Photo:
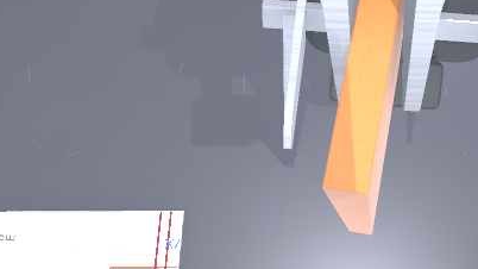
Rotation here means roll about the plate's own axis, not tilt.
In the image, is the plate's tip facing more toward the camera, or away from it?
away
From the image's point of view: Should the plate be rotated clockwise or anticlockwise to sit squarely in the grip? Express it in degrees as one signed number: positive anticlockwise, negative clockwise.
+8
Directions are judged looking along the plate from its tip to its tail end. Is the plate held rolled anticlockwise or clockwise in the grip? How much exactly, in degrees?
8° anticlockwise
